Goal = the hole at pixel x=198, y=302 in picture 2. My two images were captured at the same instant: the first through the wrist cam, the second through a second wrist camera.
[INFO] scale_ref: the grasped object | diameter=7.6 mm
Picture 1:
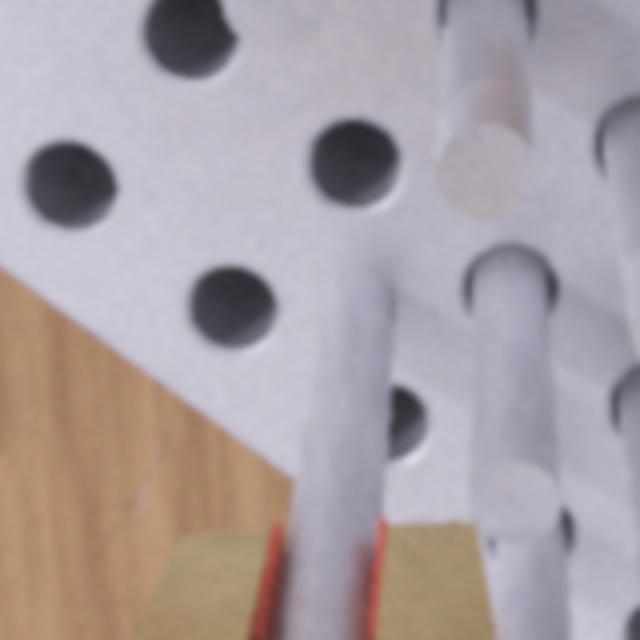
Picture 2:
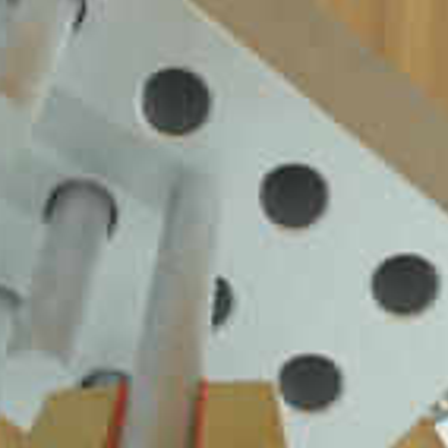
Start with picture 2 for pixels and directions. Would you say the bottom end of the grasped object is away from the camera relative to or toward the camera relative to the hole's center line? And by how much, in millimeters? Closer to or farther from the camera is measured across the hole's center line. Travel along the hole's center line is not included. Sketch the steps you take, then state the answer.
Picture 2: tip at [196, 204], hole at [198, 302]
Picture 1: tip at [358, 304], hole at [355, 166]
Let g be the gap along the axis, d the offset away from picture 2's camera, and s the offset to the right in picture 2
s ≈ -1.8 mm
In picture 2 it looks -12.9 mm out along the axis: 0.43 g + 0.9 d + 0.01 s = -12.9
In picture 1 it looks 13.5 mm out along the axis: 0.32 g - 0.94 d + 0.06 s = 13.5
Solving: g = 0.2 mm, d = -14.4 mm
Answer: Toward, 14.4 mm

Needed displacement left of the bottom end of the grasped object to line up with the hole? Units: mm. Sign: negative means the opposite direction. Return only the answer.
-1.8
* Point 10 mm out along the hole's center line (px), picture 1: [349, 201]
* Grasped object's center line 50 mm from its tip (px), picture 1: [334, 542]
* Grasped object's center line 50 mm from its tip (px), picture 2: [167, 381]
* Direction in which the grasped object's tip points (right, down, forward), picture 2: [0.00, -0.49, 0.87]
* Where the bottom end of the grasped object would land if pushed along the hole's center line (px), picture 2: [196, 203]
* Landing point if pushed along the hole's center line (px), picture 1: [358, 303]
